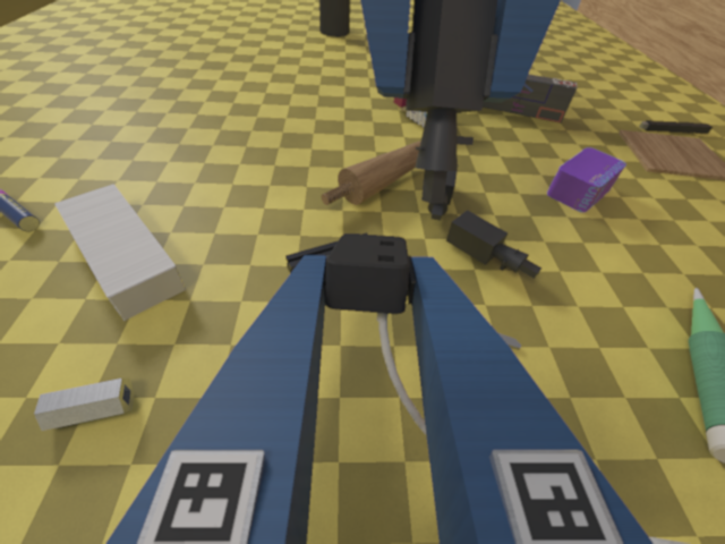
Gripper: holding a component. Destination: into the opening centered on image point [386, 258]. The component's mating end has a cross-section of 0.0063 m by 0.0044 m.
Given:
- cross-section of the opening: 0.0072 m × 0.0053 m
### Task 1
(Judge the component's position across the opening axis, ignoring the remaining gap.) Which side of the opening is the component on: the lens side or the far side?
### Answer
the far side

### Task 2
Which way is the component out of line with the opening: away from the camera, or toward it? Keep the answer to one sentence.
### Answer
It is out of line away from the camera.

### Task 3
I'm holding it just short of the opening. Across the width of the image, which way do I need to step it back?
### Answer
To the left.
